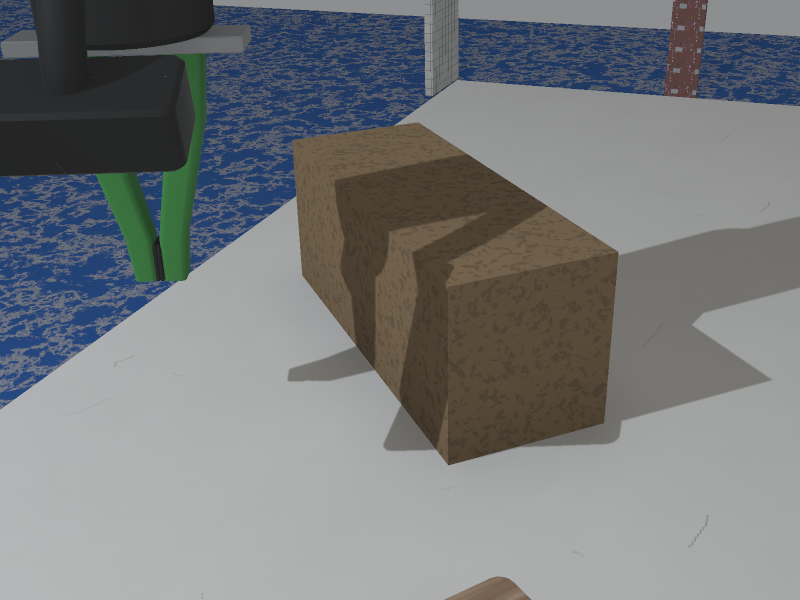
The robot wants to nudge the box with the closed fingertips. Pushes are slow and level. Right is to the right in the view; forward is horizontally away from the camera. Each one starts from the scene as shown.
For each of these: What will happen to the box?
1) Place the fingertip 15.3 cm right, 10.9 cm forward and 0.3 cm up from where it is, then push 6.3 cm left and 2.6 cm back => It slides, and turns counterclockwise by about 30° (seen from above).
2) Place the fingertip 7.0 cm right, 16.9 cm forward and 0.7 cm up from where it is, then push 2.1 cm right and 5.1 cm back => It slides along with almost no turn.
